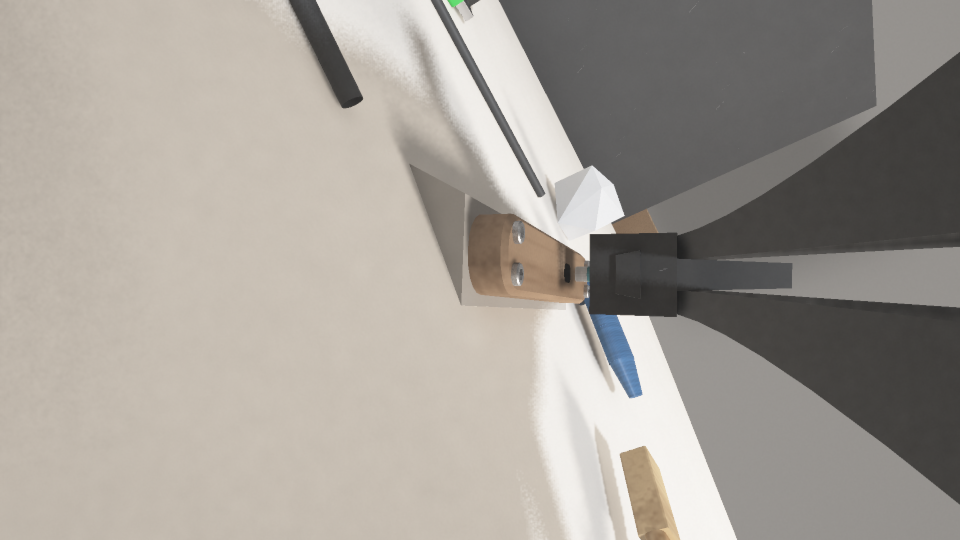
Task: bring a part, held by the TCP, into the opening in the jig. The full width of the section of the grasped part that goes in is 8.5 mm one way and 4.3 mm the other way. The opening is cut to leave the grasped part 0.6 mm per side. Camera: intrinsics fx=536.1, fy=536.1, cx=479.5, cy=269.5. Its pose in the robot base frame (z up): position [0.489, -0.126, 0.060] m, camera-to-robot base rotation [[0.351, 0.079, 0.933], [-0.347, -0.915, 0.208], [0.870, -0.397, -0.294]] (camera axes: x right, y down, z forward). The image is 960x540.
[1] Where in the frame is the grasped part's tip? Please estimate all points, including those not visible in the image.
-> (577, 274)

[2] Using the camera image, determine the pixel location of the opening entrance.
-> (567, 273)

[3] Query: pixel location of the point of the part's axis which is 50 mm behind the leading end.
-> (773, 275)

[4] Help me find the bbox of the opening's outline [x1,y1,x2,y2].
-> [564, 263, 570, 283]

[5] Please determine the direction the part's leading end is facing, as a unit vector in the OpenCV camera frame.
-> [-0.94, -0.01, 0.35]

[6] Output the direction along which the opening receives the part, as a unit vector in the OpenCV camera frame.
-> [-0.94, -0.01, 0.35]

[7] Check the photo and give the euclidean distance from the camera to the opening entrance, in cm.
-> 15.7 cm

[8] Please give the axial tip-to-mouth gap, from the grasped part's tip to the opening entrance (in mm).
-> 2.8 mm

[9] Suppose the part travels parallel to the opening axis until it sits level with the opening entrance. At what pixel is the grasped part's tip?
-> (567, 273)

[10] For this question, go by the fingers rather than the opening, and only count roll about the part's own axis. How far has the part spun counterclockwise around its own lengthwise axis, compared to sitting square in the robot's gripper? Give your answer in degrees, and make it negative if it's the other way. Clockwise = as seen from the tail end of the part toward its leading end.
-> 0

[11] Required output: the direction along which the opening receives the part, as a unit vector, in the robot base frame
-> [0.00, 0.40, -0.92]

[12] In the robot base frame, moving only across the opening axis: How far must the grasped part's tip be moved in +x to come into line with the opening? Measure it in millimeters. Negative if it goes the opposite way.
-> -0.1

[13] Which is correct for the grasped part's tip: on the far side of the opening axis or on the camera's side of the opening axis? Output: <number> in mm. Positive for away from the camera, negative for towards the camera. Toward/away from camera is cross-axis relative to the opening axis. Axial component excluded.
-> 0.1

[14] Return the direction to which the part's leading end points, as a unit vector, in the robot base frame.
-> [0.00, 0.40, -0.92]

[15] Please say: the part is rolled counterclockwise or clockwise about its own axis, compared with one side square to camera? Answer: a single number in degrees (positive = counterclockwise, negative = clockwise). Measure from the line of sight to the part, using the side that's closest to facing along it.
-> 0
